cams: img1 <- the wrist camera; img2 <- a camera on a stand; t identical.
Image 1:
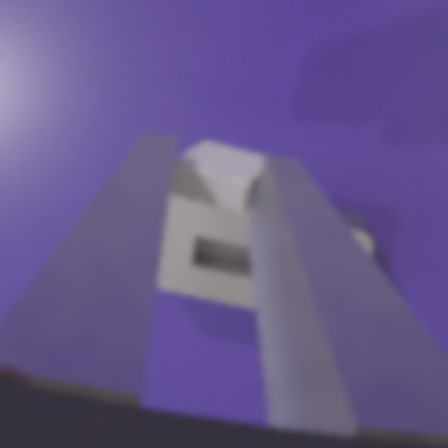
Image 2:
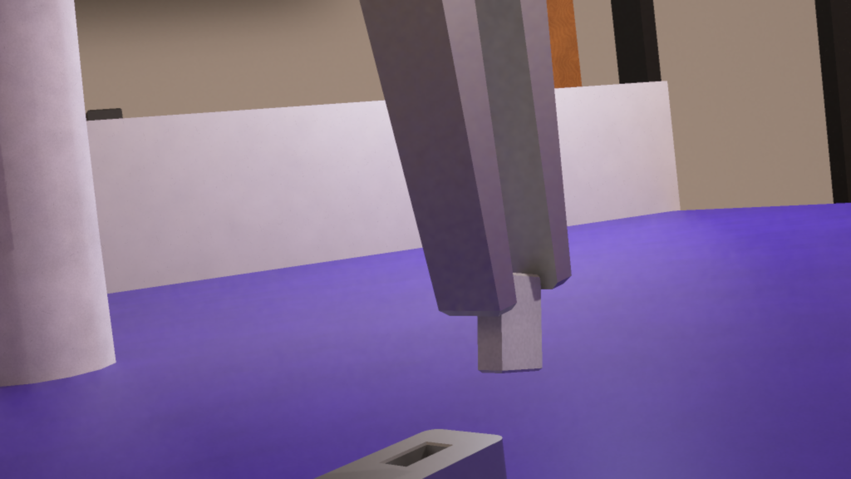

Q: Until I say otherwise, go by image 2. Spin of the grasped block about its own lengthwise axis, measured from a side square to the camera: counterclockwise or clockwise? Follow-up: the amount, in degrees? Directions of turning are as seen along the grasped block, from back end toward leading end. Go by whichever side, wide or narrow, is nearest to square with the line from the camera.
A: Clockwise, 35 degrees
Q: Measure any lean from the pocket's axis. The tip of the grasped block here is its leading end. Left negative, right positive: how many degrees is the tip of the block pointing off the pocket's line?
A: -6°
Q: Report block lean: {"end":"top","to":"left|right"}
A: {"end":"top","to":"right"}
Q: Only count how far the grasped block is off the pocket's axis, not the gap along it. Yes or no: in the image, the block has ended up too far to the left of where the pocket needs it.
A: No
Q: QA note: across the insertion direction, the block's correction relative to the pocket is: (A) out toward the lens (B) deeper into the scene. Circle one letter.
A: B
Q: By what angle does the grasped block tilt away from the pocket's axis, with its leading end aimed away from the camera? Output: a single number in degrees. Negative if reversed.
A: -9
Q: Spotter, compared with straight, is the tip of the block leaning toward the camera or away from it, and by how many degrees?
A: Toward the camera, 9°
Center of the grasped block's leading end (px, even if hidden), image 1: (237, 163)
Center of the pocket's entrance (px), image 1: (226, 259)
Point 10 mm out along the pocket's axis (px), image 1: (223, 274)
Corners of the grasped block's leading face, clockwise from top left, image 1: (208, 143), (272, 160), (266, 184), (203, 167)
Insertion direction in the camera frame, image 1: [0.00, -0.18, 0.98]
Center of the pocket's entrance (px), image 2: (416, 453)
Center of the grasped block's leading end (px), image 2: (510, 371)
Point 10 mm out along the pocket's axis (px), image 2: (411, 410)
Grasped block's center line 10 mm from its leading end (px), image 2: (510, 323)
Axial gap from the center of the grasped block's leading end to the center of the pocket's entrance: 19.9 mm
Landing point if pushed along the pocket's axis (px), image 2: (521, 464)
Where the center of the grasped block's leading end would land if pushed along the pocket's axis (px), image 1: (243, 142)
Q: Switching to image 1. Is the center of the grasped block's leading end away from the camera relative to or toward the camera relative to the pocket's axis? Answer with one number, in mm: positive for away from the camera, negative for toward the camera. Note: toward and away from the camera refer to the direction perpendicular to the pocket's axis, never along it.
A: -27.8
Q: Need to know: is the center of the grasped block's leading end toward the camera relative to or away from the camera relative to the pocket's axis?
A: Toward
